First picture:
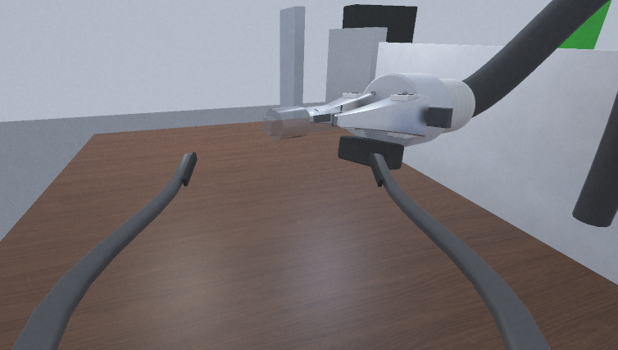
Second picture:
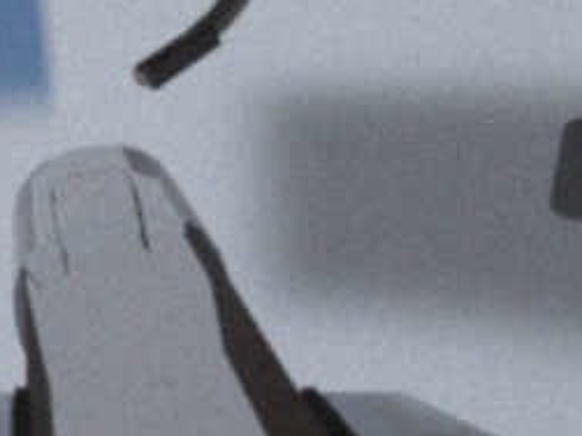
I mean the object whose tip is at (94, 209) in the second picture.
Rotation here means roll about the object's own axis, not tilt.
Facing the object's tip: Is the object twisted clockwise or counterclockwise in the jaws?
clockwise

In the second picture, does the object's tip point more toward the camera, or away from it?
away
